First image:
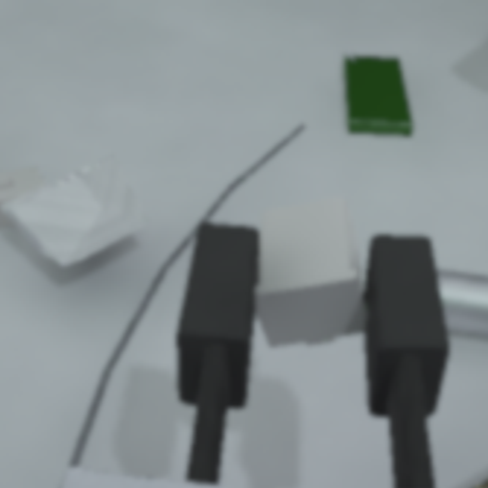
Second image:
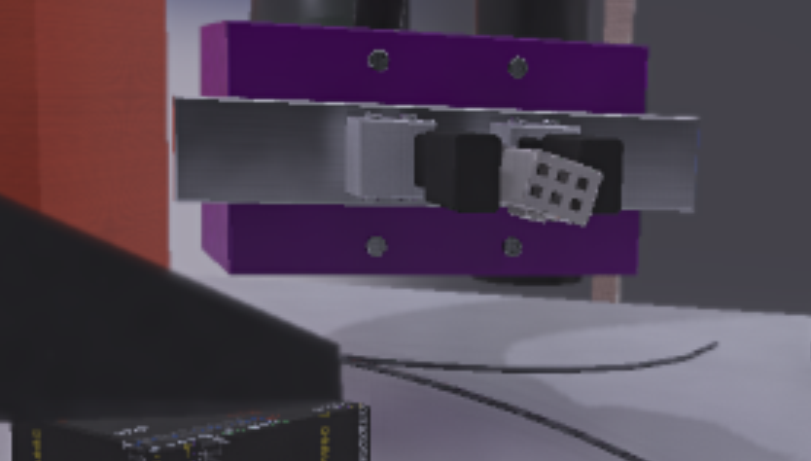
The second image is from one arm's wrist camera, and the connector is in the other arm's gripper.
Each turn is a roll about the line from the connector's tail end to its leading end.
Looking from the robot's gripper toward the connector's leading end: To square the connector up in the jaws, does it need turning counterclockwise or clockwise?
Clockwise

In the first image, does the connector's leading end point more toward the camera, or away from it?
Away

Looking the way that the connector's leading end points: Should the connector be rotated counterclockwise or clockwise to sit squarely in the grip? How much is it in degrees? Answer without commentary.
17° clockwise

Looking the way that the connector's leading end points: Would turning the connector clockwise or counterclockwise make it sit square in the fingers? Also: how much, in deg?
17° clockwise

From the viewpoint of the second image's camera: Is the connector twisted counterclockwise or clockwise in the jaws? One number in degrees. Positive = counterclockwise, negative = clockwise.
-17
